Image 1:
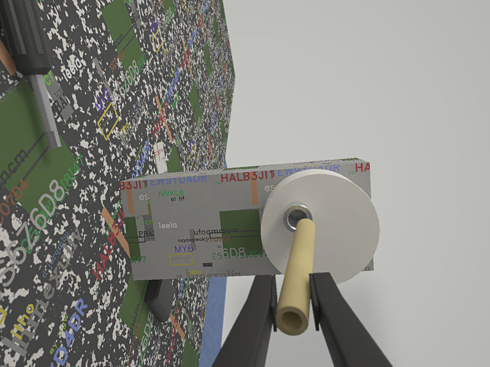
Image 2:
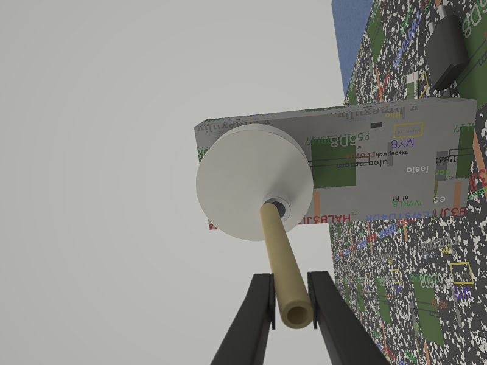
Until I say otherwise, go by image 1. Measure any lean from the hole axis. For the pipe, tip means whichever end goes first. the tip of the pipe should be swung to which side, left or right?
left
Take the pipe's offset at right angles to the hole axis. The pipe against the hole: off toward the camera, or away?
away
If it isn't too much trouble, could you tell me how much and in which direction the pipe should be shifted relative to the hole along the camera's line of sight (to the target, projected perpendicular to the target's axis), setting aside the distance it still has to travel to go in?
4 mm toward the camera
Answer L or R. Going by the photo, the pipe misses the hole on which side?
R
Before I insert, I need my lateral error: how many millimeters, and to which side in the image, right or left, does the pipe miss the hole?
4 mm, right
